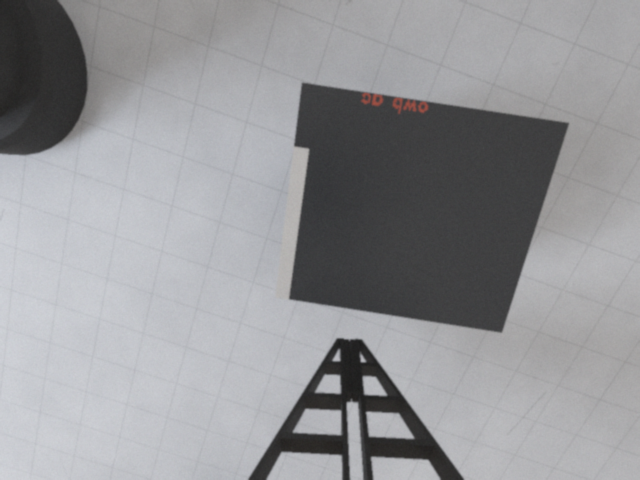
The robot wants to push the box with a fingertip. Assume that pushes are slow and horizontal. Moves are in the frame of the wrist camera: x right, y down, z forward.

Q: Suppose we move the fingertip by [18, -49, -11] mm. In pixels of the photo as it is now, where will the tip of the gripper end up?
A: [397, 232]

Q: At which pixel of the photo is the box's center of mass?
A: [381, 204]

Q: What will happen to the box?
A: It slides, and turns counterclockwise by about 15° (seen from above).

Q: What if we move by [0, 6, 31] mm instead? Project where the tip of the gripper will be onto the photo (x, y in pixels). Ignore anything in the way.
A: [343, 333]

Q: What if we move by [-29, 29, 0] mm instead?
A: [283, 408]

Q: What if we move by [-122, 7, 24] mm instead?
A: [115, 338]

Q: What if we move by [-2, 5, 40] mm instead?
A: [338, 325]
